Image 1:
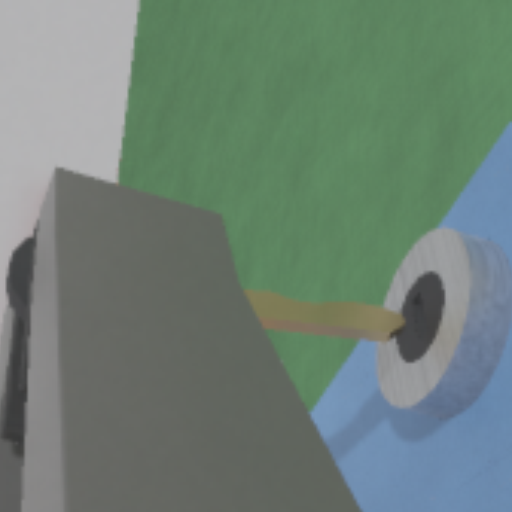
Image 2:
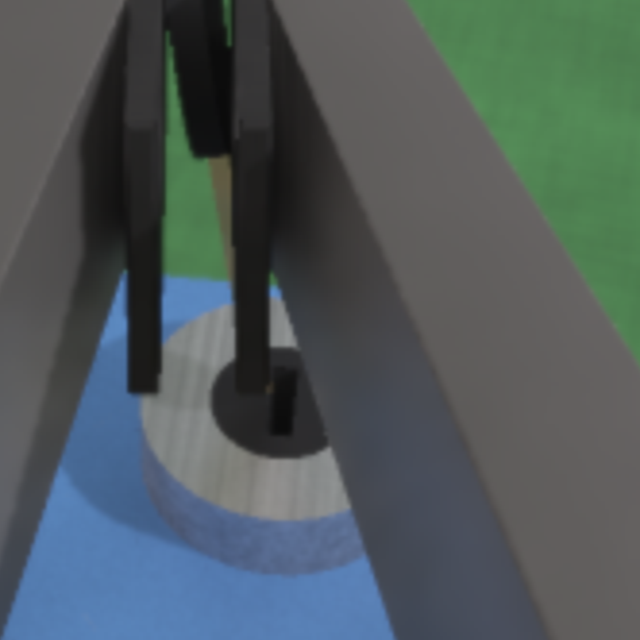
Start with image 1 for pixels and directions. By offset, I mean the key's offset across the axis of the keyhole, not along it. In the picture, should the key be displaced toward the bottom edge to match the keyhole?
No
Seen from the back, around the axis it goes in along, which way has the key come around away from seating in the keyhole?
Counterclockwise
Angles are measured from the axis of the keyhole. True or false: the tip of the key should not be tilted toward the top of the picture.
True
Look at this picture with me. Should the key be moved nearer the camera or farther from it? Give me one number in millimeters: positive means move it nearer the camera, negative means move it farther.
+1 mm
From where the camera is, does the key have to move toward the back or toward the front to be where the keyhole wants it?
front
